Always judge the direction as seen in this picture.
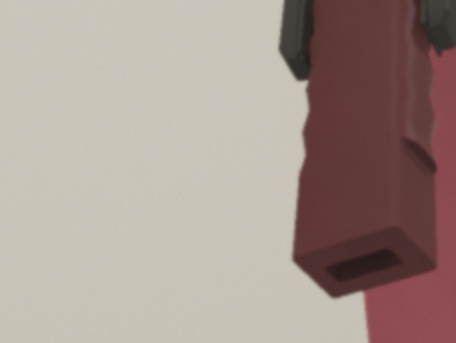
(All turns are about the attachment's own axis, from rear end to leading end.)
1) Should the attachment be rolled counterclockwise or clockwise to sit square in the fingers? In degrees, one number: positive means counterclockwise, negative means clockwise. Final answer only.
-12

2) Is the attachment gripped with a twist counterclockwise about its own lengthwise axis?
yes

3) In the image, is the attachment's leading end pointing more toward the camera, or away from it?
toward
